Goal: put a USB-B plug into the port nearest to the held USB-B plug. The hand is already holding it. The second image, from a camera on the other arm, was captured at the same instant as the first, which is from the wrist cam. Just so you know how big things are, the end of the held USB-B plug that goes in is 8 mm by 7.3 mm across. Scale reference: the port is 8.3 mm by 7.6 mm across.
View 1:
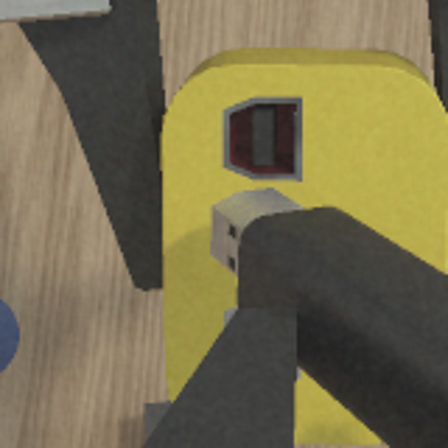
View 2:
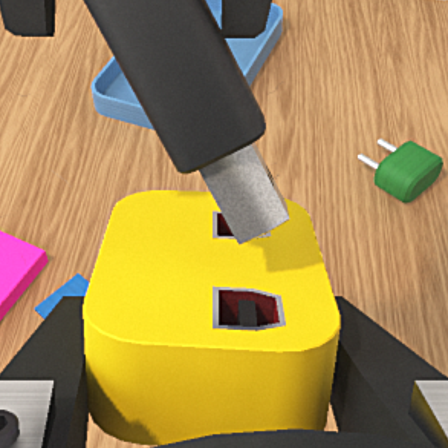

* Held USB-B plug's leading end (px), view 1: (240, 225)
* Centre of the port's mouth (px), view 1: (262, 139)
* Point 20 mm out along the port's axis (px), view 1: (251, 178)
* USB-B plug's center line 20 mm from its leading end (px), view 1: (330, 291)
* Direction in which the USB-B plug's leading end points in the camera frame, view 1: [-0.48, -0.26, 0.84]
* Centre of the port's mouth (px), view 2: (248, 308)
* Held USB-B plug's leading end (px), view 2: (263, 223)
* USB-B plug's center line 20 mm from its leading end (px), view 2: (195, 93)
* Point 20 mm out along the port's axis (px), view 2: (258, 164)
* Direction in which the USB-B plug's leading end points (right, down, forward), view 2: [0.48, 0.85, 0.23]
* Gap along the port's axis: 8.4 mm
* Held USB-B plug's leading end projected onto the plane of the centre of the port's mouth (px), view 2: (259, 277)
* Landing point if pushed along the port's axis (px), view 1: (245, 206)
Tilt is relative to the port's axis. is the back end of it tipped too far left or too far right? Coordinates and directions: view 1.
right
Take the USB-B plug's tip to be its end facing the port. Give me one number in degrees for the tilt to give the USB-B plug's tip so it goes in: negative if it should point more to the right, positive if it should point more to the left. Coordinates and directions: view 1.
-29°
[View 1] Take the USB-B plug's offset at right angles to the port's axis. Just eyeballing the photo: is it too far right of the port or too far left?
It's too far left.
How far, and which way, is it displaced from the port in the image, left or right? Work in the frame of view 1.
2.0 mm left
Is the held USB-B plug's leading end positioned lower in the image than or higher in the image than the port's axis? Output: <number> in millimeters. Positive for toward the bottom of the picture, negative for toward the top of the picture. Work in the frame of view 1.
8.0
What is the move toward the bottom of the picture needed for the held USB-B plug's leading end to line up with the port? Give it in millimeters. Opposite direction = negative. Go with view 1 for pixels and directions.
-8.0
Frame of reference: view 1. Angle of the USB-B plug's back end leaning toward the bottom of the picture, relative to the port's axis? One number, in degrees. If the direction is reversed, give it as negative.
5
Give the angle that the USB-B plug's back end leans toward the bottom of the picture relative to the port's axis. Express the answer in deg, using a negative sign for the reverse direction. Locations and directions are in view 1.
5
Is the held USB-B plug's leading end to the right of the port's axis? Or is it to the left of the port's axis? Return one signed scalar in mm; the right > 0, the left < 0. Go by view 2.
1.2
